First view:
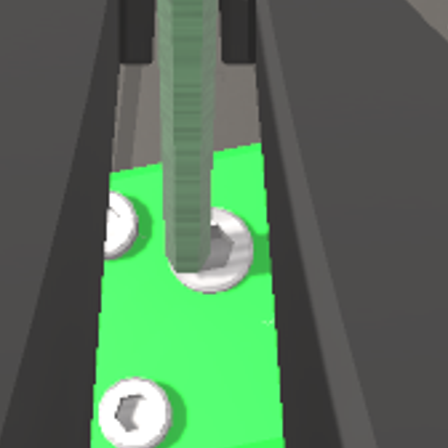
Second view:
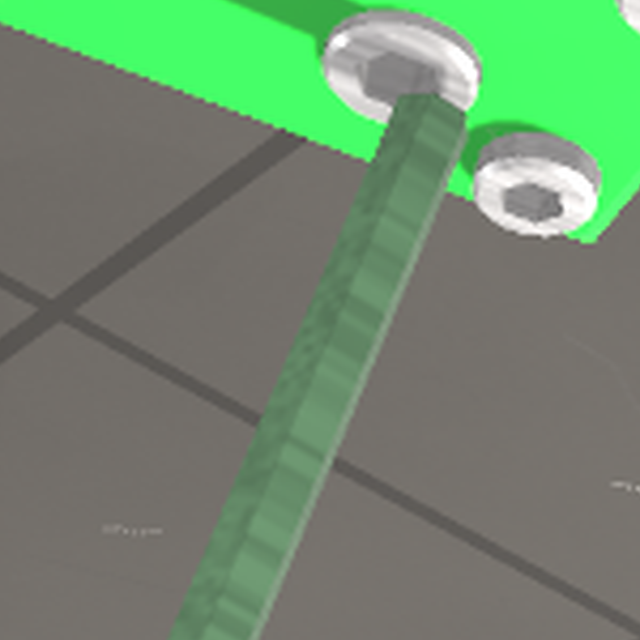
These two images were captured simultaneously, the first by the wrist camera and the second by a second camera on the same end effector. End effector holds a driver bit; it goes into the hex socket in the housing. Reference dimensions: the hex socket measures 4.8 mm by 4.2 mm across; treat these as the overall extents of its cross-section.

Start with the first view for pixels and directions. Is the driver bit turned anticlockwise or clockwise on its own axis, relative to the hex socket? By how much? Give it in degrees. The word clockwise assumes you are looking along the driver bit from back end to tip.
Clockwise, 10°
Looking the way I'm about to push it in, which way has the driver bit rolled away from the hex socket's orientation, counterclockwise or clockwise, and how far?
Clockwise, 10°.
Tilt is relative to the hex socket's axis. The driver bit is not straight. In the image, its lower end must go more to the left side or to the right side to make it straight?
right
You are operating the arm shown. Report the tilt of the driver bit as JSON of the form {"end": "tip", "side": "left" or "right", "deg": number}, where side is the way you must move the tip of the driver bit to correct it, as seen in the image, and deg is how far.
{"end": "tip", "side": "right", "deg": 5}
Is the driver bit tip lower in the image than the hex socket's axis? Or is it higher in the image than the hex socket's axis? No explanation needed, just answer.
Lower
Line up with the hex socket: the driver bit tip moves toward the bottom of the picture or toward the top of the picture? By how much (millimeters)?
Up, 1.0 mm
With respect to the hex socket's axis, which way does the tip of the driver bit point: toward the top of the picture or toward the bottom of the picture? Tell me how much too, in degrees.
Down, 8°
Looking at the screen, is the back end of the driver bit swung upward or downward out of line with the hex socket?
upward
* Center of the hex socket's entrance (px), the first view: [209, 247]
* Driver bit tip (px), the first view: [187, 254]
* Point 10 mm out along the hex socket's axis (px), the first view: [200, 220]
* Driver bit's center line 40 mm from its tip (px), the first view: [187, 55]
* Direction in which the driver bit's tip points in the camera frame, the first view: [0.00, 0.55, 0.84]
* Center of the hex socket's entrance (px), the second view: [398, 81]
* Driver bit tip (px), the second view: [434, 112]
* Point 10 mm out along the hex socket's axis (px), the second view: [357, 242]
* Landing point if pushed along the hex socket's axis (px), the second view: [440, 89]
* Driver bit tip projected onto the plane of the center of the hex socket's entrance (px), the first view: [188, 258]
